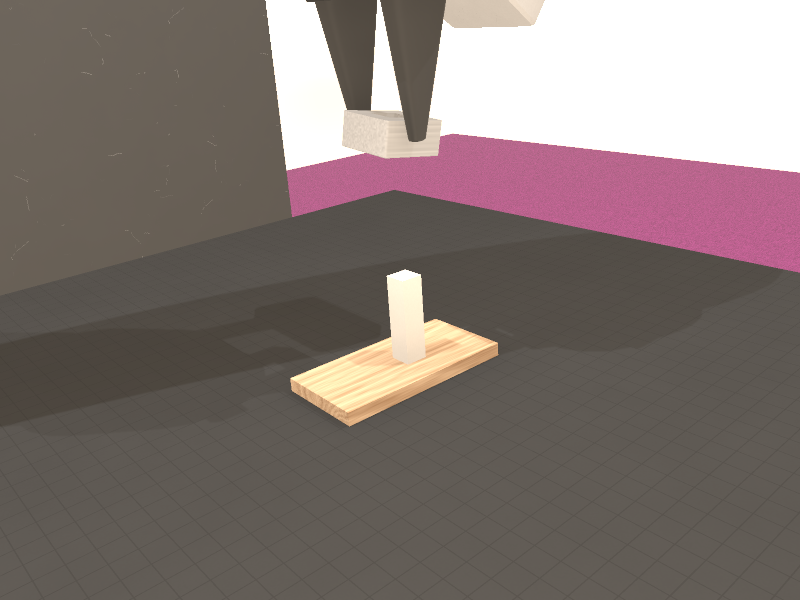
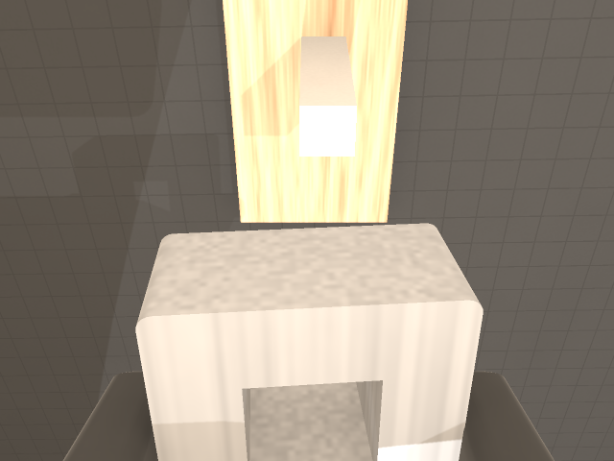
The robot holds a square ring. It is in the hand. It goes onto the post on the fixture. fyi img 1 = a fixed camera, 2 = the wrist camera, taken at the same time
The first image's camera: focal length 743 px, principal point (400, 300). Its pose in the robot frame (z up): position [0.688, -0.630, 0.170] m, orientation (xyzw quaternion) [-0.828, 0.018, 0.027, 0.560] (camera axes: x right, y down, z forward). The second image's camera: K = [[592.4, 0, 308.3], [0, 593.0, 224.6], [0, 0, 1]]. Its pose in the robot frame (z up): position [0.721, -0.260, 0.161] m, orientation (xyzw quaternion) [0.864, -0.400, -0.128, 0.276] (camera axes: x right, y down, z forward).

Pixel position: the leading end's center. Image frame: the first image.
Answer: (389, 150)

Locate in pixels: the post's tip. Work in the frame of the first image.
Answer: (403, 275)

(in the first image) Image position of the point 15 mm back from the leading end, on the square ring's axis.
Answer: (392, 116)

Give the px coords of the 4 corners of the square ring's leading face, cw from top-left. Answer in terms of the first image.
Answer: (340, 145), (394, 143), (439, 155), (384, 158)

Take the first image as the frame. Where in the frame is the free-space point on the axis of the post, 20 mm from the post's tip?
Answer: (401, 234)

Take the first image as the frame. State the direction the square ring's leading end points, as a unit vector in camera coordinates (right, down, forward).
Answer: [-0.09, 0.93, 0.34]

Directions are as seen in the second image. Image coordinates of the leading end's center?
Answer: (302, 339)

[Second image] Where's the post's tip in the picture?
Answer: (327, 132)

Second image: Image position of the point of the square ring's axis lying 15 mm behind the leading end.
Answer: (312, 431)

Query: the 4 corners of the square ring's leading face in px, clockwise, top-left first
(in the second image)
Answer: (158, 233), (438, 221), (417, 423), (187, 438)

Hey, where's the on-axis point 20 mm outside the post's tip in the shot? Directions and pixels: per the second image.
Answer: (330, 182)

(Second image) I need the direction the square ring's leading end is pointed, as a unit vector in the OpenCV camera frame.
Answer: [-0.08, -0.46, 0.88]

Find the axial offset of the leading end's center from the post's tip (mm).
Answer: 58.4 mm

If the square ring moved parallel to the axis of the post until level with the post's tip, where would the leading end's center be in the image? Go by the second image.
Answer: (305, 129)

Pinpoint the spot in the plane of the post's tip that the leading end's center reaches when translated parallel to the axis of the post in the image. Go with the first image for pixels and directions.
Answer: (398, 272)

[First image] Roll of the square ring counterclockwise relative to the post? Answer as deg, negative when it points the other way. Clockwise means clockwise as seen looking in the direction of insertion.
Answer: 0

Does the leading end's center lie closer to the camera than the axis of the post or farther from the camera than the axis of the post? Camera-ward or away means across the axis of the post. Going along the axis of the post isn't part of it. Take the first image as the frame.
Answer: farther

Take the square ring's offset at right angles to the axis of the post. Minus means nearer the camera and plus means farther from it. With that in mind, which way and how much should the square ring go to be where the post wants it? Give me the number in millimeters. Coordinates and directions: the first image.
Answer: -4.0 mm

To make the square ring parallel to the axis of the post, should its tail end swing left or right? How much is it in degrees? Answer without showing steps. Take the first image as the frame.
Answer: left, 9 deg

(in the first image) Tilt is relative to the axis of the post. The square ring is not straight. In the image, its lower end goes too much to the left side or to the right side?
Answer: left

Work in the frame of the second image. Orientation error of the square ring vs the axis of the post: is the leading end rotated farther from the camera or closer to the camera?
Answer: farther
